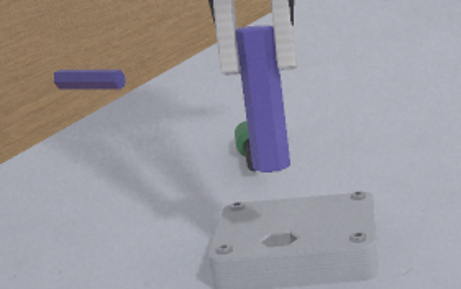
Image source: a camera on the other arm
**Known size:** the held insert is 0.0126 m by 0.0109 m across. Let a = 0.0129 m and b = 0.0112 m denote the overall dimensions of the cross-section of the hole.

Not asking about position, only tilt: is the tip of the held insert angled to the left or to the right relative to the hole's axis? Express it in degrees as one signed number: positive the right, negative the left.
-1
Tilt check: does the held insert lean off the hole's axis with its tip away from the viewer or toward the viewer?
Toward
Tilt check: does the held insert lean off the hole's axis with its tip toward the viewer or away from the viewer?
Toward
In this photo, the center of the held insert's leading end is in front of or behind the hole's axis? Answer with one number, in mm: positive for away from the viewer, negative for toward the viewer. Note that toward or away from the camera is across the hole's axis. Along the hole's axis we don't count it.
1.1
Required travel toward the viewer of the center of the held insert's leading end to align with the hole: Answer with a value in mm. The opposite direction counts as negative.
1.1
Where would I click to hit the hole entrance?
[279, 238]
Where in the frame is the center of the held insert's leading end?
[272, 168]
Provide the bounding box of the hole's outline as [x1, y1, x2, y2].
[261, 231, 296, 246]
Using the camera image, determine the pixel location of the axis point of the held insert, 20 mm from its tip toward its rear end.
[264, 108]
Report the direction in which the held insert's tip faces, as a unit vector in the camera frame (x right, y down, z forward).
[0.08, 0.93, 0.35]
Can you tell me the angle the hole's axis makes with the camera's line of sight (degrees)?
66
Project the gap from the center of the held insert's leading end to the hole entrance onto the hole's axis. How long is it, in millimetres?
25.1 mm
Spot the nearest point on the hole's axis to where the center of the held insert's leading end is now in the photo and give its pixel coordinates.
[269, 170]
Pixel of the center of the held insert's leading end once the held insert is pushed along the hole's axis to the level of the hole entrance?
[282, 237]
